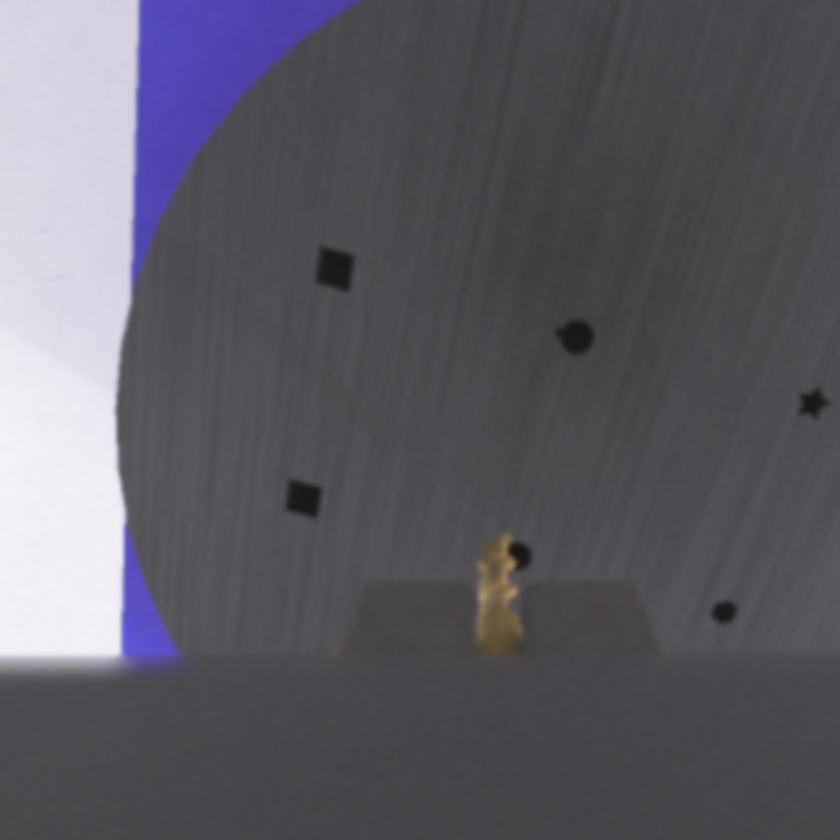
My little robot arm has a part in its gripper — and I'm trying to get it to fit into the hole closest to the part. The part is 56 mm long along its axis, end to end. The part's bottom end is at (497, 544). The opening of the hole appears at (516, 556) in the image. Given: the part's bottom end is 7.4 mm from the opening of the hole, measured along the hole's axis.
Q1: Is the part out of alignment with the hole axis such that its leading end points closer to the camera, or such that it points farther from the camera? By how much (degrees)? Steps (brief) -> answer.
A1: If it were straight, the part would be seen about 24° from end-on
It's seen about 15° from end-on
Its back end leans 24 - 15 = 9° closer to the camera, so its leading end points farther from the camera
So: 9° farther
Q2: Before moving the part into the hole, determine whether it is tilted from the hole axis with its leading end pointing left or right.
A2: Left
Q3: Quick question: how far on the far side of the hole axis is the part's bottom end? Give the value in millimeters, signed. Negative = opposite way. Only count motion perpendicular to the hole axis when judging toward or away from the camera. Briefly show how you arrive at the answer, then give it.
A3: Leading end at (497, 544), hole at (516, 556)
Gap along the axis ≈ 7.4 mm
Pushed straight in, it lands at (502, 522)
Its miss has a component of 29.5 px closer to the camera
Scale that way ≈ 6.71 px/mm
Offset = 29.5 / 6.71 = 4.4 mm
So: -4.4
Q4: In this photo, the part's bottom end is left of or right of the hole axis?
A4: Left
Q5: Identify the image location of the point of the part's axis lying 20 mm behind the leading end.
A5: (497, 591)
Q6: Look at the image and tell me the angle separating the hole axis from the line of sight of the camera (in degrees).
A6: 24
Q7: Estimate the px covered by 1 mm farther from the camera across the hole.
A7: 6.6
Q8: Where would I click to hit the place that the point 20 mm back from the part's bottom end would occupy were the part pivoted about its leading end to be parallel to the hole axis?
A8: (479, 614)
